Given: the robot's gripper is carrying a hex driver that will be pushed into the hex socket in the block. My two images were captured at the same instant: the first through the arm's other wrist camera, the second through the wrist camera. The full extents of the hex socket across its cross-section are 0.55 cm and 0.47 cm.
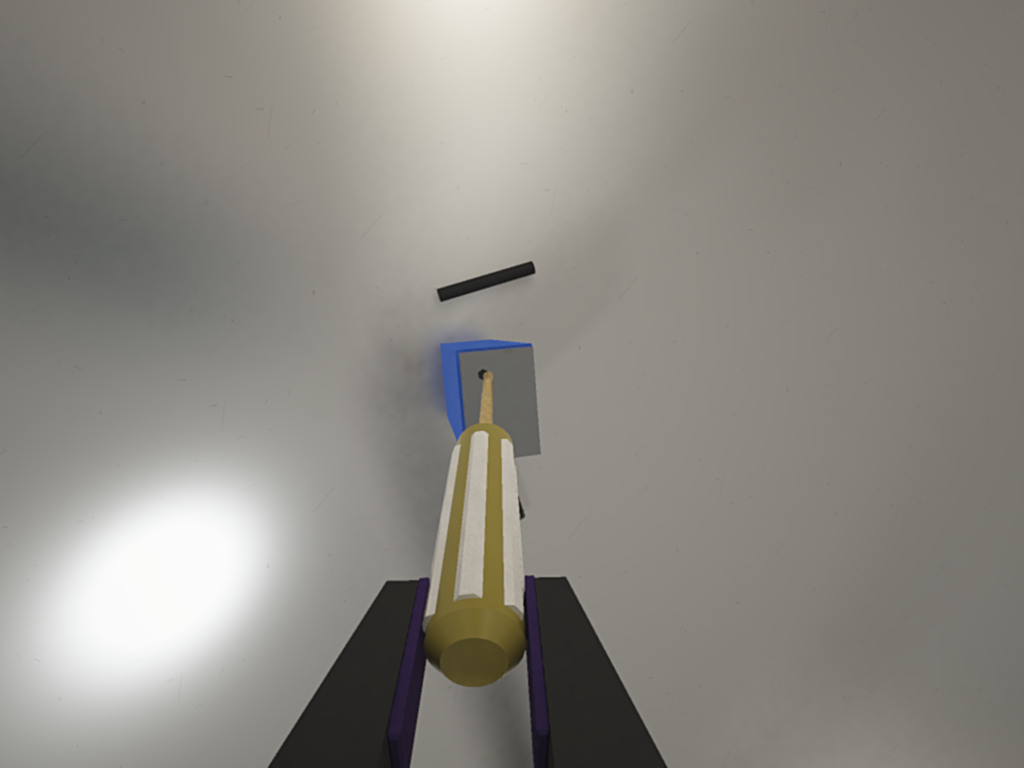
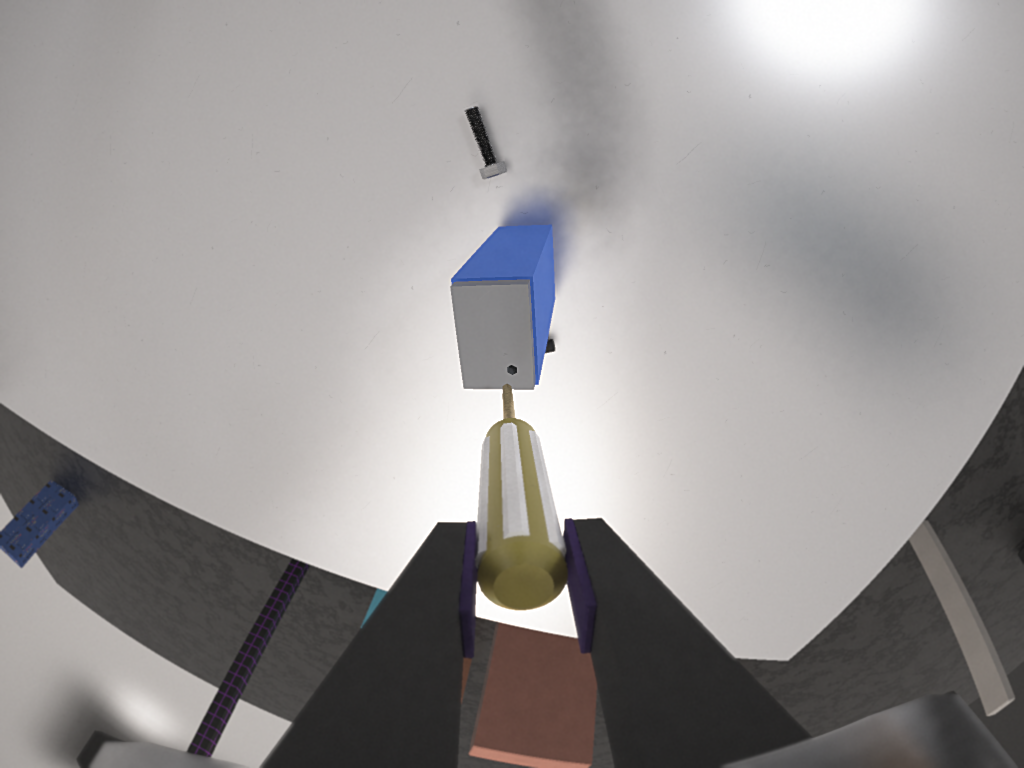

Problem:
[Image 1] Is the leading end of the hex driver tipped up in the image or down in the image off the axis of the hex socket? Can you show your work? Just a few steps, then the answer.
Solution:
Leading end at (488, 375)
50 mm back along its center line: (485, 427)
If it were straight, that would be at (512, 389)
The difference has a component of 37.9 px down in the image
At about 2.99 px/mm, that's 37.9 / 2.99 = 12.7 mm
Its tail end leans asin(12.7 / 50) = 15° that way, so its leading end points up in the image
=> Up

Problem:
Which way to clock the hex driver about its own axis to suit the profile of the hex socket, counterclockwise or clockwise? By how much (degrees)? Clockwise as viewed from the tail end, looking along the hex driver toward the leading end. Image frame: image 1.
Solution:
Counterclockwise, 3°

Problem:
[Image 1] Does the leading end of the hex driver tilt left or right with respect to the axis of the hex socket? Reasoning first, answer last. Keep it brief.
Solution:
Leading end at (488, 375)
50 mm back along its center line: (485, 427)
If it were straight, that would be at (512, 389)
The difference has a component of 25.3 px left
At about 2.98 px/mm, that's 25.3 / 2.98 = 8.5 mm
Its tail end leans asin(8.5 / 50) = 10° that way, so its leading end points right
=> Right
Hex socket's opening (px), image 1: (483, 374)
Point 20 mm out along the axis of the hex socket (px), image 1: (490, 378)
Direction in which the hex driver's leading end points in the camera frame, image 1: [-0.03, -0.35, 0.94]
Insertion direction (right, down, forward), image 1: [-0.21, -0.10, 0.97]
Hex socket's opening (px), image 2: (512, 369)
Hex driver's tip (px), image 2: (506, 388)
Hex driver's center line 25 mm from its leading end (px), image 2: (508, 405)
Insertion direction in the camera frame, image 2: [0.14, -0.50, 0.86]
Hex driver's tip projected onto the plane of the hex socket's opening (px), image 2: (512, 371)
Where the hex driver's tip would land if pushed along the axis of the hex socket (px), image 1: (483, 372)

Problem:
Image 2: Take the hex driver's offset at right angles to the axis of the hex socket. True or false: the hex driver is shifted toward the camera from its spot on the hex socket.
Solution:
False

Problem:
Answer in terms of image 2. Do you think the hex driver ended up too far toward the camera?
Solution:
No

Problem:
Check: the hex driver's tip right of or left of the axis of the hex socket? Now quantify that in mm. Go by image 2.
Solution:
Right, 0.3 mm
